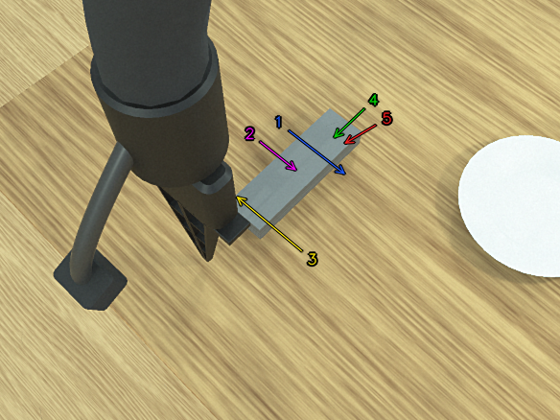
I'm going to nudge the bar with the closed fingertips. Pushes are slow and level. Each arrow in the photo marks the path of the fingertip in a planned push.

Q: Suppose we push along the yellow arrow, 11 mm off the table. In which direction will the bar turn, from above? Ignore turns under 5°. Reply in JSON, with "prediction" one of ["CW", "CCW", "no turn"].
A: {"prediction": "CW"}
